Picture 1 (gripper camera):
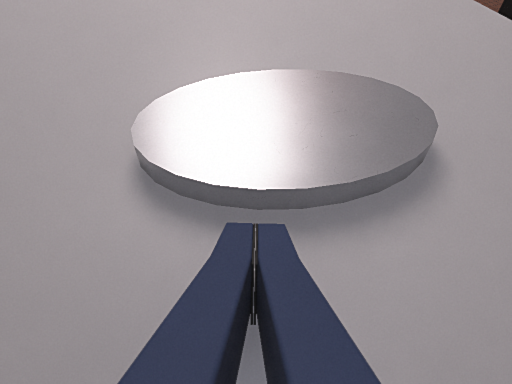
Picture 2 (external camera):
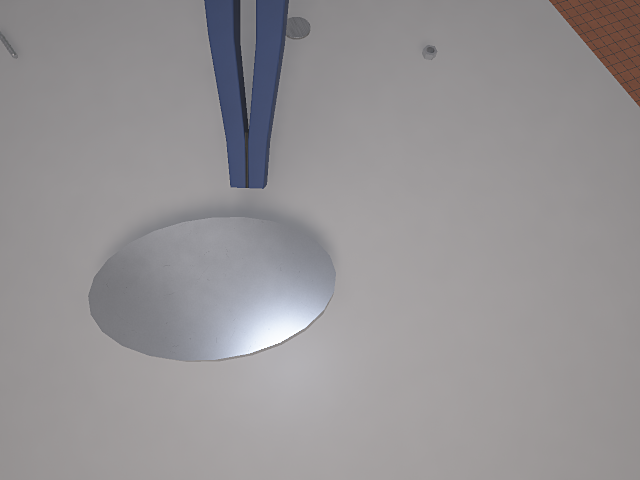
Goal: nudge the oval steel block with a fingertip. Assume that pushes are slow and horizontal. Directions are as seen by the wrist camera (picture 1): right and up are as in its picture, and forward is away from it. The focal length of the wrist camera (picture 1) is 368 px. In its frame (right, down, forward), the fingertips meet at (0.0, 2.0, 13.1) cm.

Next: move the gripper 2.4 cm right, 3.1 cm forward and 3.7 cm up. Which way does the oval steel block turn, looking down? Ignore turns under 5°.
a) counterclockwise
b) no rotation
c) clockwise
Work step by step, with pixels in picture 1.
The push goes from (255, 247) to (310, 153).
In picture 1, it goes mostly up.
The center of mass is at (286, 130).
The push's line passes right of the center of mass.
Pushing up, right of the center of mass, turns it counterclockwise.
Answer: a
